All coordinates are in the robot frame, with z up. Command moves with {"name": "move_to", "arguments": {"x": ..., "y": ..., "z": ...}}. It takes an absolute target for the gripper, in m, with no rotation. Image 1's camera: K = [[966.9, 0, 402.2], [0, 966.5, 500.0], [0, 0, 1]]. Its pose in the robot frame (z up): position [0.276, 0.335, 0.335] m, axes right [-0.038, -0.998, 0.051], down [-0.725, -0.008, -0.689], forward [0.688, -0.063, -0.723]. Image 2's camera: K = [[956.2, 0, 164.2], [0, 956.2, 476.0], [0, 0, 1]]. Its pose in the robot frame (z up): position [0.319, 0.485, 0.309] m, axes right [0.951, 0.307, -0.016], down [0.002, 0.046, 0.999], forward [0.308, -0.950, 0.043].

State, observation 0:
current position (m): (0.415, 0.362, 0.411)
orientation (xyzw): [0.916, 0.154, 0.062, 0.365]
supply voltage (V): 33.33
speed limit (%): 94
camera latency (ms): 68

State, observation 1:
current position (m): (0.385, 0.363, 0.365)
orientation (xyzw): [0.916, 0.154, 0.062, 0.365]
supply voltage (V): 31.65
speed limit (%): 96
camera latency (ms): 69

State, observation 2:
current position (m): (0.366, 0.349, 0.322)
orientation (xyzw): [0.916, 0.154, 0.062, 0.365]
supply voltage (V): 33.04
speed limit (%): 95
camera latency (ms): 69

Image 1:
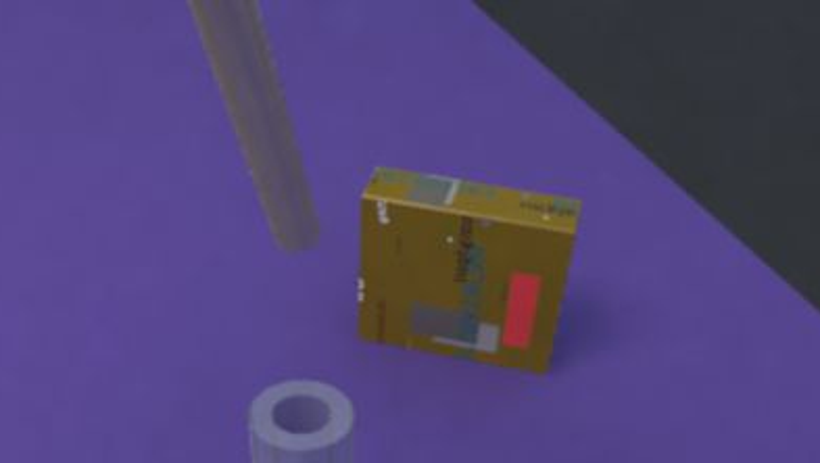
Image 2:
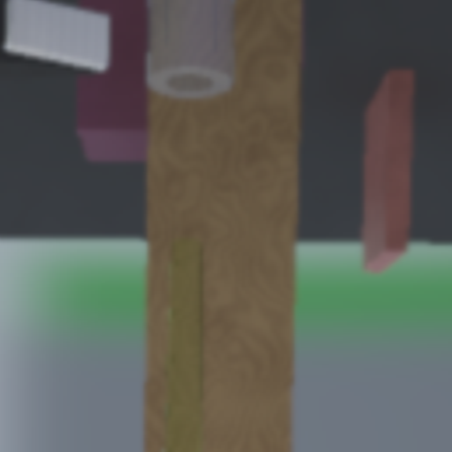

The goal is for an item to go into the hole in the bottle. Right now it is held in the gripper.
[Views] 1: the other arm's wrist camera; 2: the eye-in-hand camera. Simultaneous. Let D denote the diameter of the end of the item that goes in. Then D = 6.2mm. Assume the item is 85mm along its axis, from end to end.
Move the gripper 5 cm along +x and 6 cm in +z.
{"name": "move_to", "arguments": {"x": 0.416, "y": 0.349, "z": 0.382}}
